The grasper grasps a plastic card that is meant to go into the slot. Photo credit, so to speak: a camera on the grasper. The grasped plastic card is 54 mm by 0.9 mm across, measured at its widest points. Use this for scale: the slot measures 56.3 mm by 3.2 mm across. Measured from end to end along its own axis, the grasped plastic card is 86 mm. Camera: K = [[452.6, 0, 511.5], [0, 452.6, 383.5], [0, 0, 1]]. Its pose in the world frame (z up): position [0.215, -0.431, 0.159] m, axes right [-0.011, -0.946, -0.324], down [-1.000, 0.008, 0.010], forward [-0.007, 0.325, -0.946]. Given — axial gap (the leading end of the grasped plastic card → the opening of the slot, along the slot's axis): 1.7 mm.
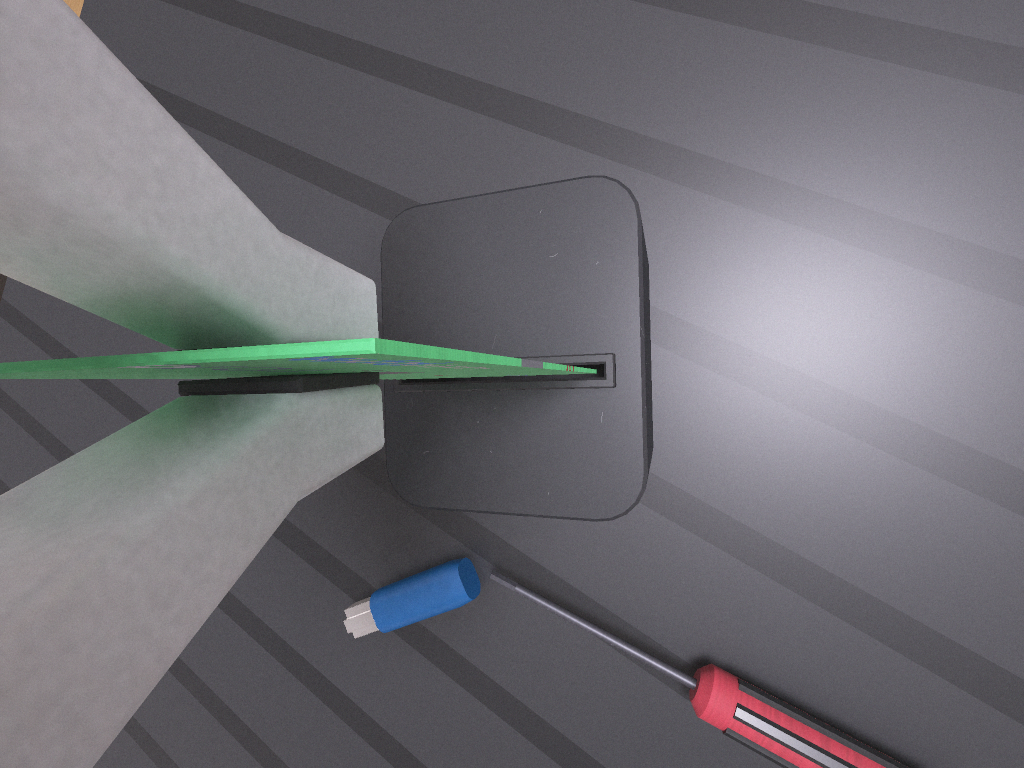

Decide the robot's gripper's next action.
It's lined up and straight, so push it straight in.
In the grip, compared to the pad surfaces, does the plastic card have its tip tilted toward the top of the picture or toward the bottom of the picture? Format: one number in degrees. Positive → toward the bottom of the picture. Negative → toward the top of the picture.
+3
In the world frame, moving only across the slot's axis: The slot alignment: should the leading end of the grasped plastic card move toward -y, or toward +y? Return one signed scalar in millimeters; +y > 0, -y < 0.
0
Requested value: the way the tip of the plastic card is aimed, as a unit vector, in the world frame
[0.00, 0.00, -1.00]
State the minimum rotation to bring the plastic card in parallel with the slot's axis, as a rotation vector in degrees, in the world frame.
[0, 0, 0]
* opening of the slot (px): (494, 374)
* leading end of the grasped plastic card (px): (490, 374)
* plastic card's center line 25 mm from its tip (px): (445, 373)
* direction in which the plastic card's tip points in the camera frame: [0.33, -0.01, 0.95]
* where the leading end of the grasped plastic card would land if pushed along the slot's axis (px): (493, 374)
